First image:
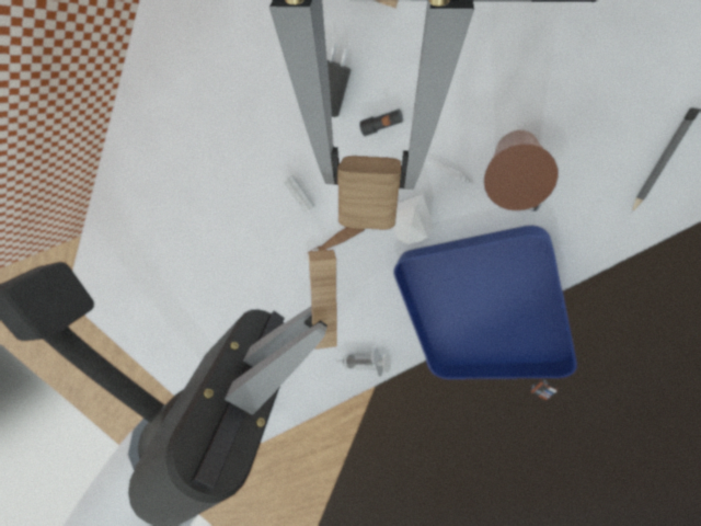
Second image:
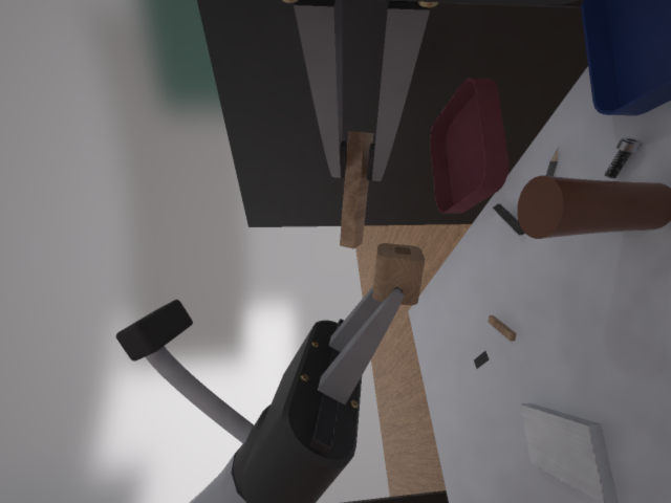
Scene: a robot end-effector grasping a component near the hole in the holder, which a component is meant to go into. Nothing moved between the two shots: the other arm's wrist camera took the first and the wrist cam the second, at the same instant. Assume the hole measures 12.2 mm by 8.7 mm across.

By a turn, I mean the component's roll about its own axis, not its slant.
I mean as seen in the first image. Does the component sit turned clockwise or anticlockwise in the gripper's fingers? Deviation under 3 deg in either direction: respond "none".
anticlockwise
